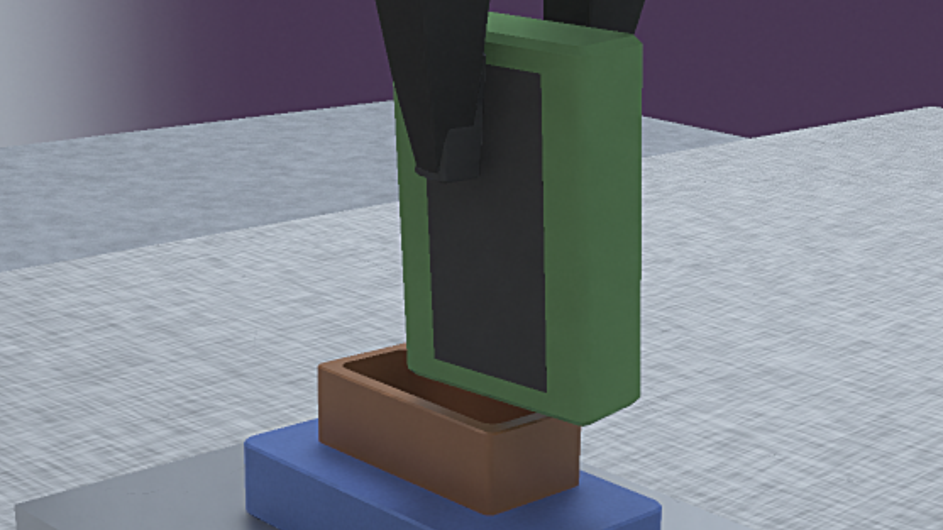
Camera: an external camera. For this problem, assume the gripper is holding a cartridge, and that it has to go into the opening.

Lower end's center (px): [522, 387]
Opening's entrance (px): [447, 384]
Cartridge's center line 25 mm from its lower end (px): [519, 256]
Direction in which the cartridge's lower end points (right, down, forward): [-0.02, 0.92, 0.39]
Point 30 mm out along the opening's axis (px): [448, 231]
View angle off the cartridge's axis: 68.4°
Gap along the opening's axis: 5.6 mm
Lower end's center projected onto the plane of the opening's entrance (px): [521, 417]
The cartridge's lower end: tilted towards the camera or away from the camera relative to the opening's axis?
Away
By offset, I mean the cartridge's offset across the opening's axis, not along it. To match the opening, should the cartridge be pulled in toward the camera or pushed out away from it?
Pushed out
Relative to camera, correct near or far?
Far
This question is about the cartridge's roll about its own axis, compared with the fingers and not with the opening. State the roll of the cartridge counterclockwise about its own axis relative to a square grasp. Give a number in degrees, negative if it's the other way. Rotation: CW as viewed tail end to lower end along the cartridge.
+5.2
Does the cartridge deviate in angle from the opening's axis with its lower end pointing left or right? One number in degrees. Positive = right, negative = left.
+2.6
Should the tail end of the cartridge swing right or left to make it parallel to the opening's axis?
Right
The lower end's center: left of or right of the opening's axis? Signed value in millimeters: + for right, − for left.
+13.9
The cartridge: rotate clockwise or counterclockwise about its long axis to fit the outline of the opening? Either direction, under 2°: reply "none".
Clockwise
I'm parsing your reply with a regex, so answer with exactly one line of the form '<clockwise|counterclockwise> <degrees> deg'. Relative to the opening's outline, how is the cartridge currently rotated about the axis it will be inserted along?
counterclockwise 5.2 deg
